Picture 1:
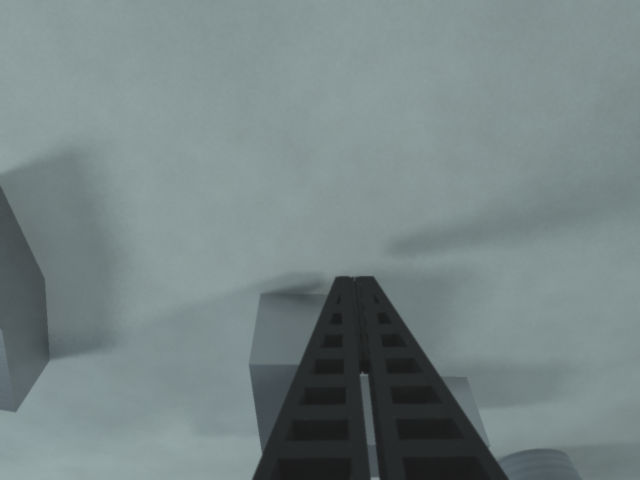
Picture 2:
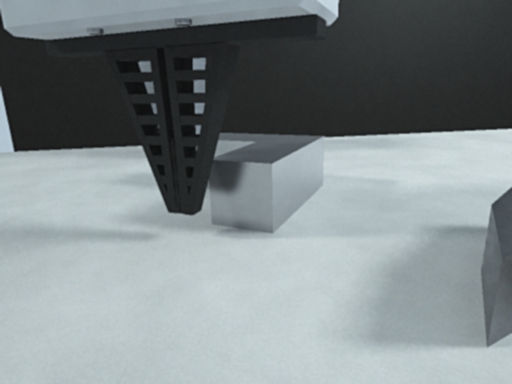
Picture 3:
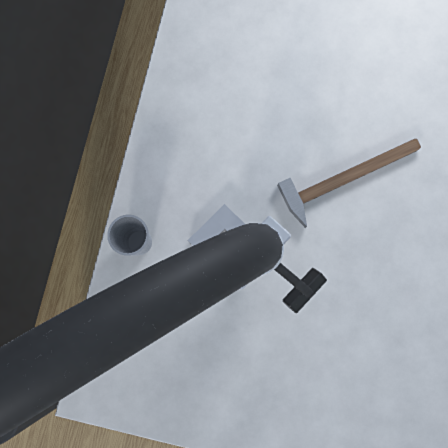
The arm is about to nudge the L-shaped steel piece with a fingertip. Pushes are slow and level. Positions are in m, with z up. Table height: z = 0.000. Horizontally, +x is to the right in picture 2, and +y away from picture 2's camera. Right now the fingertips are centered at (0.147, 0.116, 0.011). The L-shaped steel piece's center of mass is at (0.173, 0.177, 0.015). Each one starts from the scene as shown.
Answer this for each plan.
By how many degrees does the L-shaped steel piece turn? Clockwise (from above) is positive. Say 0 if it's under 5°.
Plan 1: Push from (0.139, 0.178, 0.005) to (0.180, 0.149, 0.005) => -19
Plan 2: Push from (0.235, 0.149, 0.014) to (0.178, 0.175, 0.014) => 0
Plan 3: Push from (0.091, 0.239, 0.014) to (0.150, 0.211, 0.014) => 9
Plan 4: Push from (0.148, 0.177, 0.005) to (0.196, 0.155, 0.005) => -16
